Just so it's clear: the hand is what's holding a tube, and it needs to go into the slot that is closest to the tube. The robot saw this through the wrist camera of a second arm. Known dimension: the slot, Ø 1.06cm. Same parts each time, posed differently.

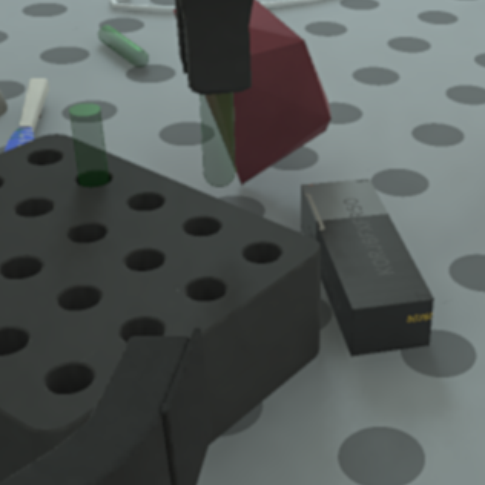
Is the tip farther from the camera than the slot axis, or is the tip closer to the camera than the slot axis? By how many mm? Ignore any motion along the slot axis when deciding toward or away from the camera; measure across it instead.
0.4 mm farther
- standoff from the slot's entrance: 12.7 mm

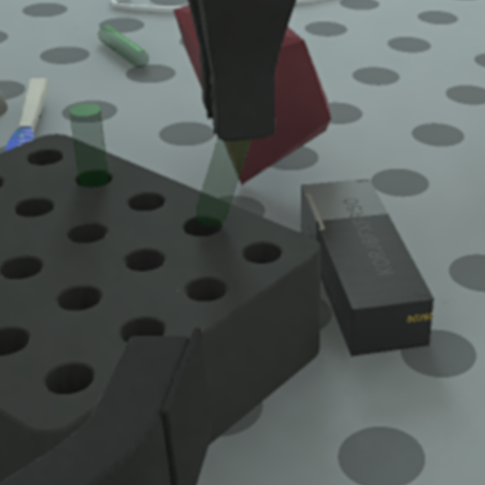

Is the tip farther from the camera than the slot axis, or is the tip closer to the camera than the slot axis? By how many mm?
0.1 mm farther
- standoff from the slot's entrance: 0.4 mm

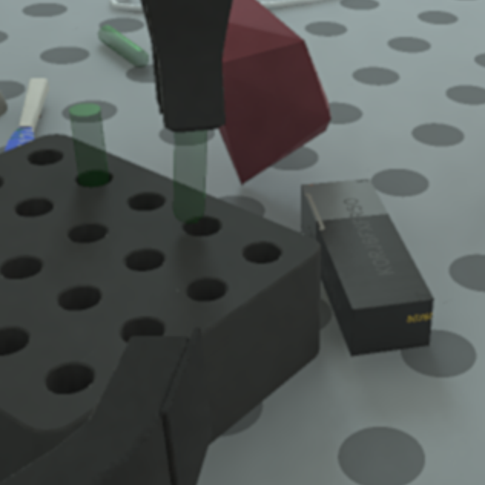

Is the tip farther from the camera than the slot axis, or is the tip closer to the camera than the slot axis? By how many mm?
0.4 mm closer
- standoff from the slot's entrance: 1.9 mm
